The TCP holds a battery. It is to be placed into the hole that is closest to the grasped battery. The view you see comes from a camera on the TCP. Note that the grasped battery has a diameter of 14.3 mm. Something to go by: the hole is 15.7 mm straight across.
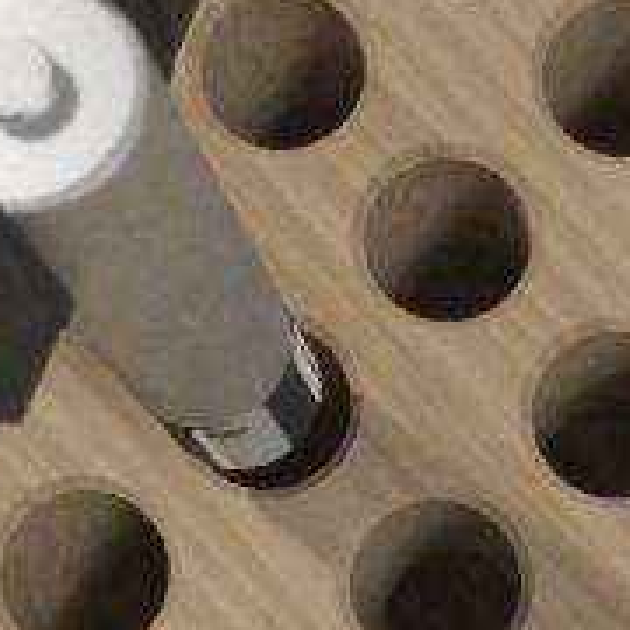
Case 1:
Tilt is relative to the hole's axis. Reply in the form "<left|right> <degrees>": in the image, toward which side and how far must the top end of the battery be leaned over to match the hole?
right 3
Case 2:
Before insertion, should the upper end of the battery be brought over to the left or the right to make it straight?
right
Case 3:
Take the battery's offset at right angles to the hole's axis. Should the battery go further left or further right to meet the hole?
right
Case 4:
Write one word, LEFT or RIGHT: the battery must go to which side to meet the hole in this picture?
RIGHT
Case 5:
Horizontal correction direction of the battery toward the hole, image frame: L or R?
R
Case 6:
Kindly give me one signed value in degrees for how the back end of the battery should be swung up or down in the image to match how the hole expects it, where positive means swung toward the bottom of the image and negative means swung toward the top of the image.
+4°
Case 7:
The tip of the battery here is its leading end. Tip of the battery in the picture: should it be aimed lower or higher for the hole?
higher
